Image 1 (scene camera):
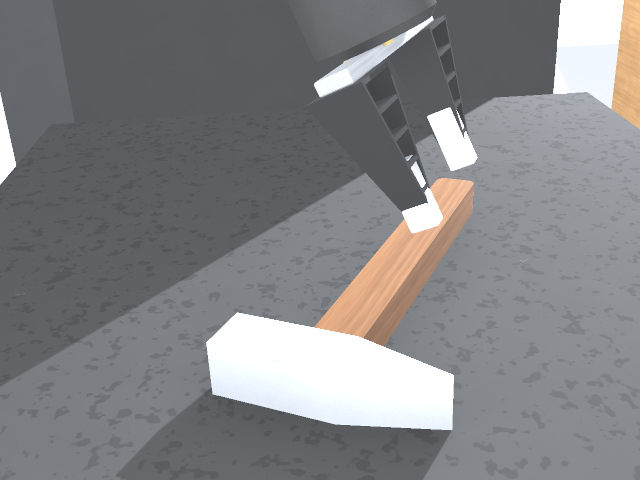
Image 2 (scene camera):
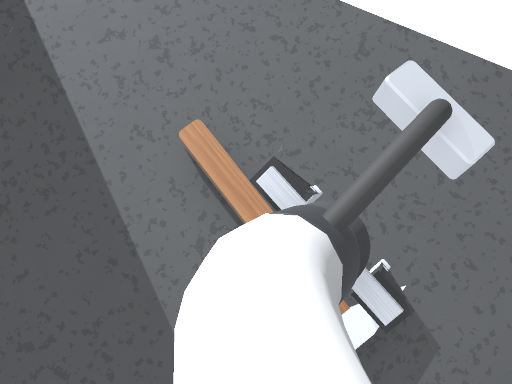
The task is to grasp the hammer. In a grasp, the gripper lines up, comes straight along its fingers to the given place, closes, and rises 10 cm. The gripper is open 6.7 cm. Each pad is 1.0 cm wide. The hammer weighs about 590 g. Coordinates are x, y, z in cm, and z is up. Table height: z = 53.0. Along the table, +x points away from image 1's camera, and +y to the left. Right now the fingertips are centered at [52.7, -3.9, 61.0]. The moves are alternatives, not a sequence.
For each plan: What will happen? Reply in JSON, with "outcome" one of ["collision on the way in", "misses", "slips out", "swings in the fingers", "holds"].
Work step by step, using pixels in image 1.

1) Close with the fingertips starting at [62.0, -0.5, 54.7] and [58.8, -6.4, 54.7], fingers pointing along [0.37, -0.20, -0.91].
Open fingertips: [364, 236] and [473, 255]
Their height above the table: 1.7 cm
Way in: clear.
The fingers overlap it by 0.7 cm from their tips.
Width at the pads: 2.5 cm
Once gripped, the pads press on it head-on.
Weight: about 590 g
Center of mass: [323, 355]
That's more twist than the pads can resist.
Answer: {"outcome": "swings in the fingers"}

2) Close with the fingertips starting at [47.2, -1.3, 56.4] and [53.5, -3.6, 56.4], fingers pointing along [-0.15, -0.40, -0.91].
Open fingertips: [401, 346] and [437, 274]
Their height above the table: 3.4 cm
Way in: clear.
Between the pads: nothing. They close 0.5 cm short of it.
Answer: {"outcome": "misses"}
